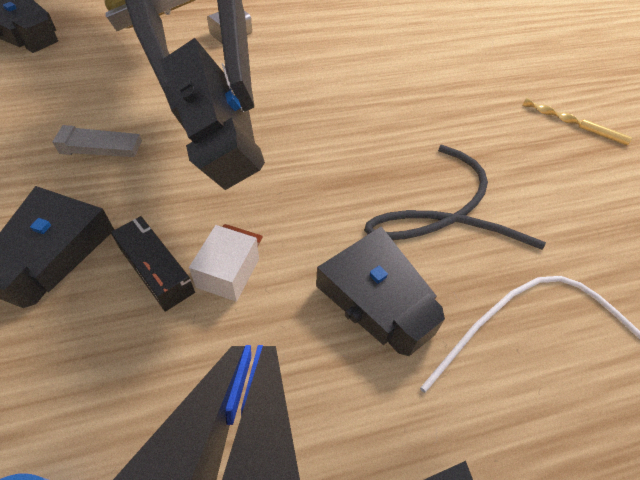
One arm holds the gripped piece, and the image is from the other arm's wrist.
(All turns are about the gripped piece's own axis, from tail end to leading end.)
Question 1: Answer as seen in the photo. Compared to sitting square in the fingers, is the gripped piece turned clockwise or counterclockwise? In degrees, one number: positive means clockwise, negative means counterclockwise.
-11
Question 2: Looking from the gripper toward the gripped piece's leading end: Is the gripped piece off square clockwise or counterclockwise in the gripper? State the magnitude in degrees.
Clockwise, 11 degrees
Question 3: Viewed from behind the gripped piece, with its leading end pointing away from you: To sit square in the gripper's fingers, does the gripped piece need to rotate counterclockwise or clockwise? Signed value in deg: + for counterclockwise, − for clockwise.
11
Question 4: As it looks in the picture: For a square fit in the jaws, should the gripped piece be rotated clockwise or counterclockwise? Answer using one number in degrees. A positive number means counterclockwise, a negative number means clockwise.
-11
